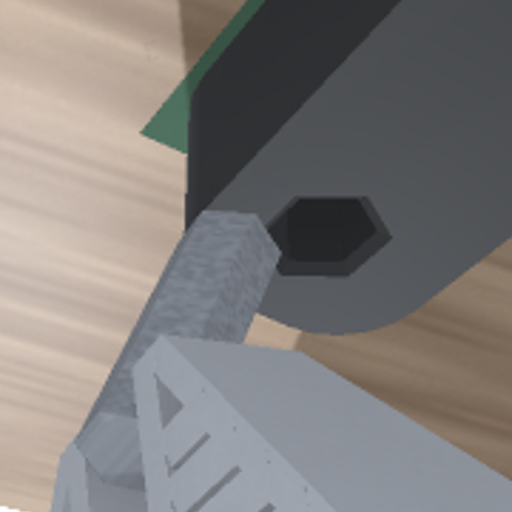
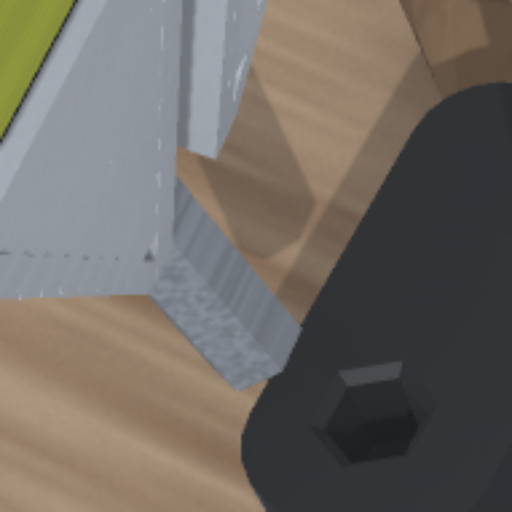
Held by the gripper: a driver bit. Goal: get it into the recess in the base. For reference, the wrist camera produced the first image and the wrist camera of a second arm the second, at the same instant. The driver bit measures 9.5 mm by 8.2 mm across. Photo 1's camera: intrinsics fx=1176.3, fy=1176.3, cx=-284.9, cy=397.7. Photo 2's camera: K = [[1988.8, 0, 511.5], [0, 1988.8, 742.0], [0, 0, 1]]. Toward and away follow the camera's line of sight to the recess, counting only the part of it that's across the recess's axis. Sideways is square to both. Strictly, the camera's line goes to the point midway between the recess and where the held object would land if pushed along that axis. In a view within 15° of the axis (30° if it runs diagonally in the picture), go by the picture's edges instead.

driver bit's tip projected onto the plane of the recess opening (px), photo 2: (279, 389)
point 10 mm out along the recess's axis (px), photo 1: (326, 309)
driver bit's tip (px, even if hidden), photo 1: (230, 244)
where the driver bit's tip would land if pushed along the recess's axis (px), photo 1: (230, 202)
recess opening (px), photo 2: (372, 414)
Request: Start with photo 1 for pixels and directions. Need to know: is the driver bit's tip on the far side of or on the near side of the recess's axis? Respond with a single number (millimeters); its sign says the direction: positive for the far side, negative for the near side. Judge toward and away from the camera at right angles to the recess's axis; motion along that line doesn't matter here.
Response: -5.7
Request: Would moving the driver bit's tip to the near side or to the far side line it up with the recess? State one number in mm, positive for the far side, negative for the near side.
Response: 5.7
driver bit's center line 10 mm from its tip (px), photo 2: (201, 283)
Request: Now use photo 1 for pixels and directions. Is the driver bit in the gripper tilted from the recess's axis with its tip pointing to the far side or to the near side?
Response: far side
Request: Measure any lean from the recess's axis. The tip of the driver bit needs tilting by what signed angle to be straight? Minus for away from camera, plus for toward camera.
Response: +9°
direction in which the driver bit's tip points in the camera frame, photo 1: [0.52, -0.64, 0.57]
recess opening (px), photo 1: (322, 237)
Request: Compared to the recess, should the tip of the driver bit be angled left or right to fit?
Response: Left.
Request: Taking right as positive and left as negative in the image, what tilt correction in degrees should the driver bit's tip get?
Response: -14°
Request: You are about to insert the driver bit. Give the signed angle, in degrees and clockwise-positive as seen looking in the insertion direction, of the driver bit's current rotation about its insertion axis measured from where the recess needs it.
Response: -5°
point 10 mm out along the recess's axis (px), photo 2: (346, 352)
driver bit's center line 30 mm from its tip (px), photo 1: (133, 448)
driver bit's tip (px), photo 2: (260, 353)
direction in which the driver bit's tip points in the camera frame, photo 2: [0.43, 0.46, 0.78]
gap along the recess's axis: 6.1 mm
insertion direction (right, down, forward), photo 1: [0.26, -0.76, 0.59]
